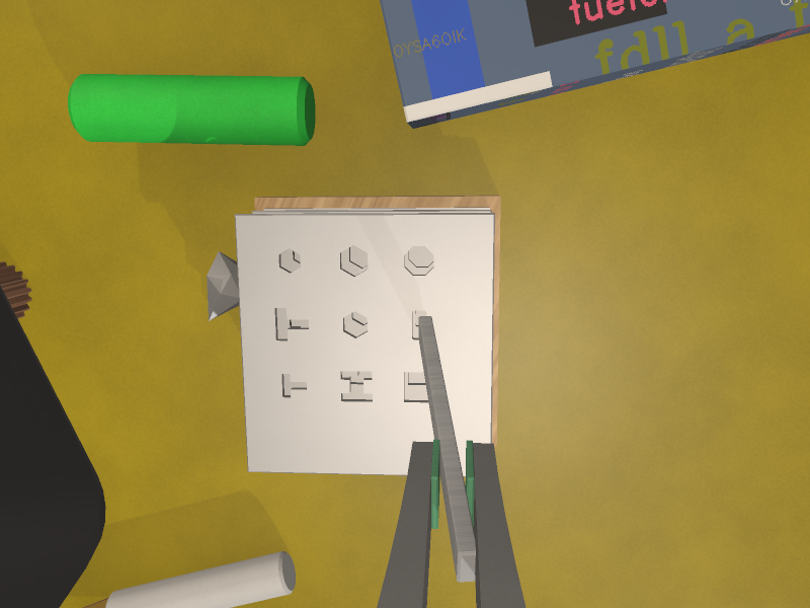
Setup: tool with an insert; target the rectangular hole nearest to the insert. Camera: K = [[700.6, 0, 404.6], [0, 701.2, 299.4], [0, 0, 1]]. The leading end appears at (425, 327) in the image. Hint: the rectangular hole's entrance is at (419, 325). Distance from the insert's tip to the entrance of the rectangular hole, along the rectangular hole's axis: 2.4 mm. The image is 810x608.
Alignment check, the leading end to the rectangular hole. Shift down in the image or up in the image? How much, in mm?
0.0 mm
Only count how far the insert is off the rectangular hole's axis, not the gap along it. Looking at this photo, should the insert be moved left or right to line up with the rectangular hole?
It should be moved left.
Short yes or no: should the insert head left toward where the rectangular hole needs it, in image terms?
Yes
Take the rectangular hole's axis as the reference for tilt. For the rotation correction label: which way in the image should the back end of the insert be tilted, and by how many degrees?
Left, 8°
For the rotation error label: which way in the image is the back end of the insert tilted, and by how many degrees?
Right, 8°
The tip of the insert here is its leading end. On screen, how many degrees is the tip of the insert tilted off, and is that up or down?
19°, up
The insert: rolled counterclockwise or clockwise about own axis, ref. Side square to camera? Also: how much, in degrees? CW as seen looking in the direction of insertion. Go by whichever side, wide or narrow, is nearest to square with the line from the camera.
Clockwise, 9 degrees
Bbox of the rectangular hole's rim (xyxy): [411, 310, 426, 339]
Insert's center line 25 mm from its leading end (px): (434, 381)
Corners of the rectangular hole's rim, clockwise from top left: (411, 310), (426, 310), (426, 339), (412, 339)
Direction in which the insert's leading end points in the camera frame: [-0.07, -0.49, 0.87]
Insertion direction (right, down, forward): [0.07, -0.18, 0.98]
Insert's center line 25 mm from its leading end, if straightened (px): (420, 349)
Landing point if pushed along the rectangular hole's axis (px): (425, 325)
